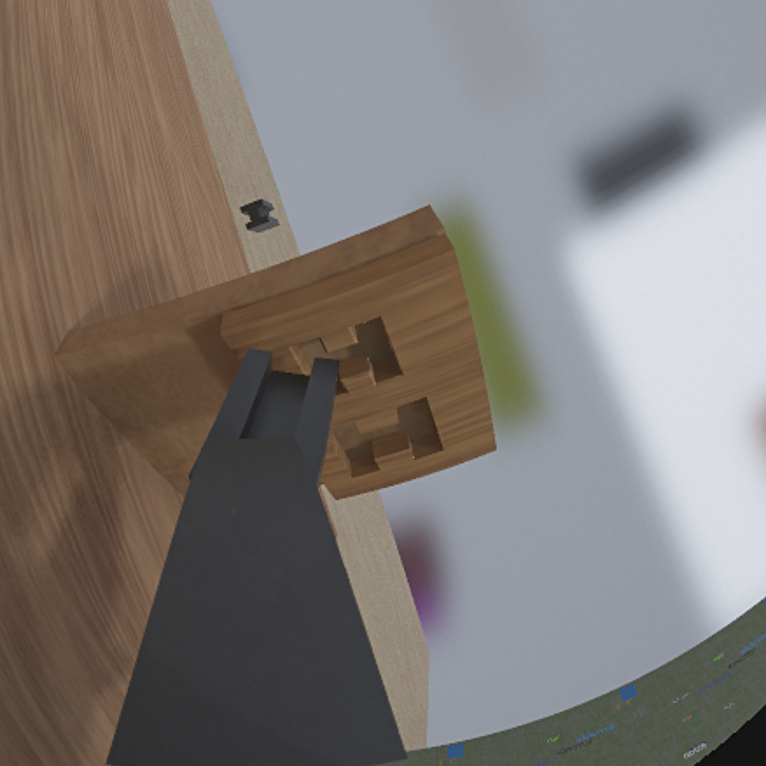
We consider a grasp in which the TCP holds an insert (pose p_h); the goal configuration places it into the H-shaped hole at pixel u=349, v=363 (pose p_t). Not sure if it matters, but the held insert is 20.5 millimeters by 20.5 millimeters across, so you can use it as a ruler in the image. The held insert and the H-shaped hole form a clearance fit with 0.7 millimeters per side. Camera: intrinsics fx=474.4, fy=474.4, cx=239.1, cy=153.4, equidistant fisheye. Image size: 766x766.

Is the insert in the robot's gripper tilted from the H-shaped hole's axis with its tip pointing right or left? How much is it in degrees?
right, 11 degrees
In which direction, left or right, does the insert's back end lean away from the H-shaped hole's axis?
left
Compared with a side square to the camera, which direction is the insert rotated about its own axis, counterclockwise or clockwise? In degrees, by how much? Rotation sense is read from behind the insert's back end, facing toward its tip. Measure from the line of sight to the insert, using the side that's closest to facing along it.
counterclockwise, 9 degrees
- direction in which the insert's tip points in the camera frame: [0.27, -0.25, 0.93]
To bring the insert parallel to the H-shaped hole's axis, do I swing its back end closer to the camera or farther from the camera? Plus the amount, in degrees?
farther, 6 degrees
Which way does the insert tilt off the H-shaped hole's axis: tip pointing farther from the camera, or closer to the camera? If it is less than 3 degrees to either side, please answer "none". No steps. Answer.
farther
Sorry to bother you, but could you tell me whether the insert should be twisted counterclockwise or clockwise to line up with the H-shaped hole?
Counterclockwise
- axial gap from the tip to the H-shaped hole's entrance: 7.7 mm
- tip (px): (292,385)
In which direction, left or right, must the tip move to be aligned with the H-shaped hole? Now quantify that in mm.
right, 14.0 mm
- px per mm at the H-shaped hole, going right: 4.0
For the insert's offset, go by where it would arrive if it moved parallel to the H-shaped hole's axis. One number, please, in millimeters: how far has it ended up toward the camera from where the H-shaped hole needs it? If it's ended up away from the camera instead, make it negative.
+2.2 mm
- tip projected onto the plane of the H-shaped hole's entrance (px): (291,363)
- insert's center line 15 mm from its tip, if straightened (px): (292,435)
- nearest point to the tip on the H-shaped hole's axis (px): (352,385)
